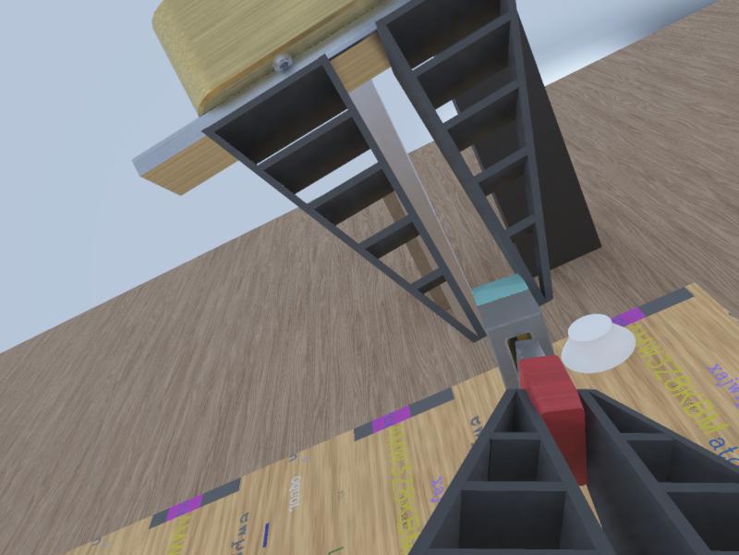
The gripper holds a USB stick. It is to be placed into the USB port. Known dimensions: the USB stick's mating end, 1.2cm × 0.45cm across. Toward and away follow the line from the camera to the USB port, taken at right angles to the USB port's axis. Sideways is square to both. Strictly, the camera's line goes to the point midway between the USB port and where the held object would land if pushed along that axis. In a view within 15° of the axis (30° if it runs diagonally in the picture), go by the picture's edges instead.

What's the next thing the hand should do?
Turn the USB stick 12° anticlockwise, as seen from its rear end. Then slide it straight in.
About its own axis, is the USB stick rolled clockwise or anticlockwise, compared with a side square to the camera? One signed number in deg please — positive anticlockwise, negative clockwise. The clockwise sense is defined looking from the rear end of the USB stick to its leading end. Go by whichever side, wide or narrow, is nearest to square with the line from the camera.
-17
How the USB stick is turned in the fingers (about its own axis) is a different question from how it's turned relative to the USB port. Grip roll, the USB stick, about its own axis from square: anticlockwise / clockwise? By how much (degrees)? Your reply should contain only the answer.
anticlockwise, 8°
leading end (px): x=527, y=364
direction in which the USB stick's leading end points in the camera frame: [0.02, -0.35, 0.94]
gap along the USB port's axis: 1.9 mm
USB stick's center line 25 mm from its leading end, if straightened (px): x=557, y=432
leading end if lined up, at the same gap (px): x=528, y=365
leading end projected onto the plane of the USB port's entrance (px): x=525, y=360
